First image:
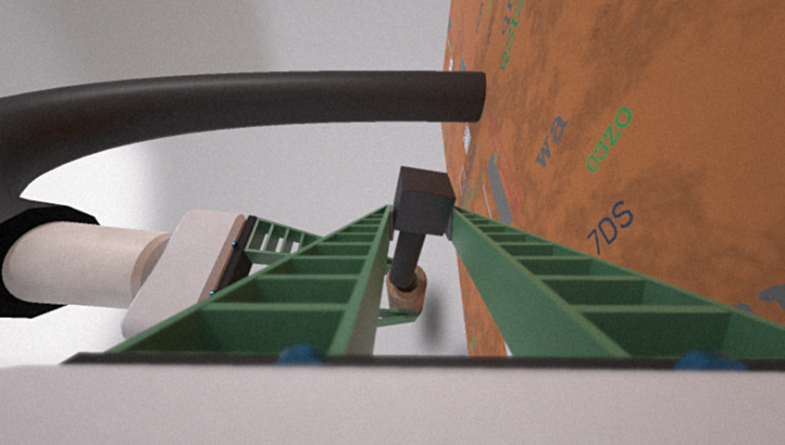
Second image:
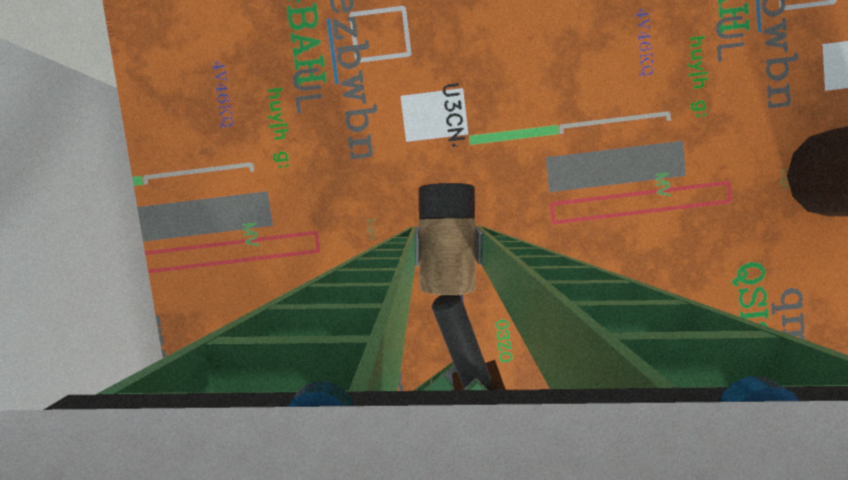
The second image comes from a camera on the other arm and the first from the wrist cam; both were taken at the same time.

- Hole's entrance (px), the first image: [406, 280]
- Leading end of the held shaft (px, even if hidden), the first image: [399, 280]
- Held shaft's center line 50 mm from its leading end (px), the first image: [416, 217]
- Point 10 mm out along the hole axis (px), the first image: [406, 274]
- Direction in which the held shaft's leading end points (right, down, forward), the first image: [-0.18, 0.80, 0.58]
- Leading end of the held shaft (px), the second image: [444, 298]
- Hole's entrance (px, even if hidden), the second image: [447, 288]
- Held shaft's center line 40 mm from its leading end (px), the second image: [471, 367]
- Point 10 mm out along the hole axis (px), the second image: [447, 309]
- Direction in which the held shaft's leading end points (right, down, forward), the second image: [-0.34, -0.91, -0.21]
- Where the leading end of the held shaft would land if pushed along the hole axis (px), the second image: [444, 290]
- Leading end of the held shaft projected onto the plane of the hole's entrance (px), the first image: [400, 282]
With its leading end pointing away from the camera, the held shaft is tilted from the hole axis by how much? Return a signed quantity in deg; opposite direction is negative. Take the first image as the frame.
-19
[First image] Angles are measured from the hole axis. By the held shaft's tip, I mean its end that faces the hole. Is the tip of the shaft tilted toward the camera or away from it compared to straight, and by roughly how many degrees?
Toward the camera, 19°
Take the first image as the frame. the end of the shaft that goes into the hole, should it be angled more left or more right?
right
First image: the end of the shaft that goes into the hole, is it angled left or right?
left
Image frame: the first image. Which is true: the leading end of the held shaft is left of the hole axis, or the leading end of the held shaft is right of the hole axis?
Left
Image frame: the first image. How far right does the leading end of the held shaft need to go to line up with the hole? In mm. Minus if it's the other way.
4.2
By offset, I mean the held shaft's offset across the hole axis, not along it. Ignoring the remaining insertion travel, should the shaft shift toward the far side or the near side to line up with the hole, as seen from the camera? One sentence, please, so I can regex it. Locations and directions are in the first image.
It should shift toward the far side.
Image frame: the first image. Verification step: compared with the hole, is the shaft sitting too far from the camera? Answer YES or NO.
NO
